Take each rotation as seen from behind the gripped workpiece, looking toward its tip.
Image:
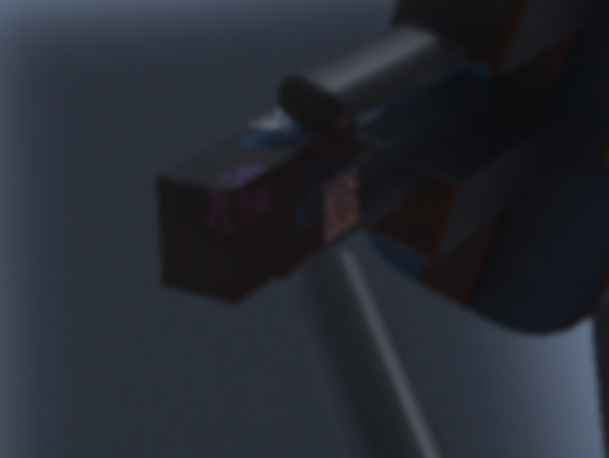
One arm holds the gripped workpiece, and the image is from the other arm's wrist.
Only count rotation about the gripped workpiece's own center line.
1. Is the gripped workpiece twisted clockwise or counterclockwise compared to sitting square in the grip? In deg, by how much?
18 degrees clockwise

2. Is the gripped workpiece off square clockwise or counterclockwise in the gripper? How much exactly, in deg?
18 degrees clockwise
